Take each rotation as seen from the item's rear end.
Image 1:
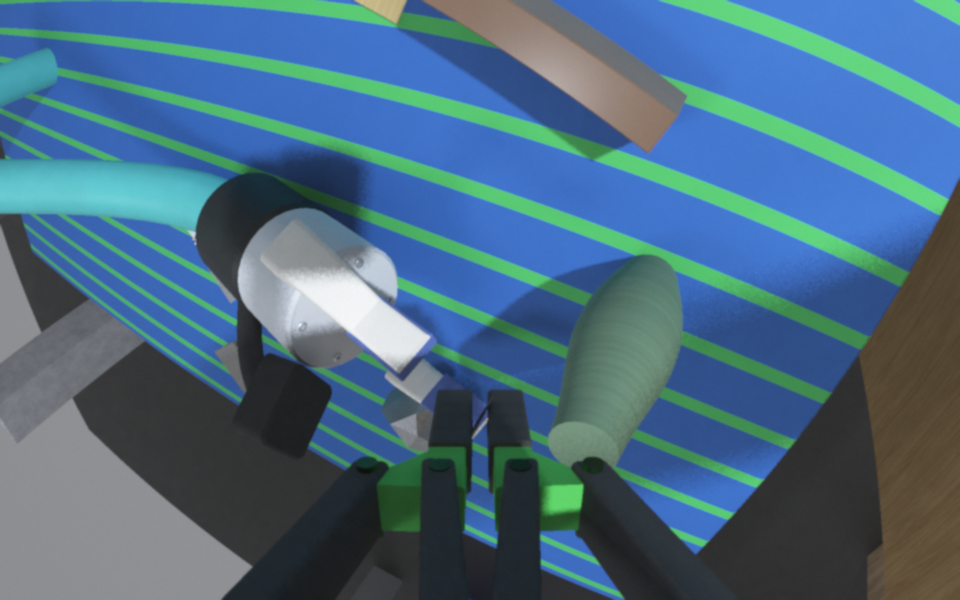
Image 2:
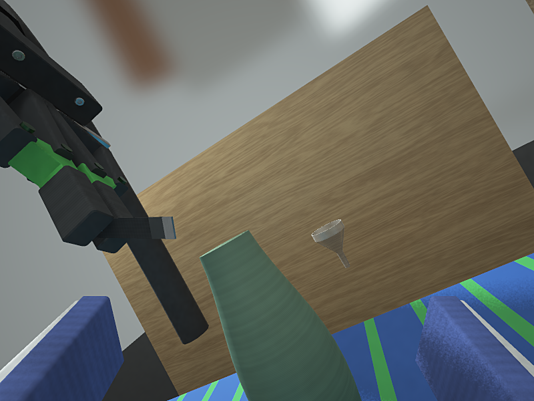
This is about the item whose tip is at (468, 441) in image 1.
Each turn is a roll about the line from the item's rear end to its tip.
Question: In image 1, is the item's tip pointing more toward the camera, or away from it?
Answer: Away

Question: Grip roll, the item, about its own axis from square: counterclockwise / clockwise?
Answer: Clockwise
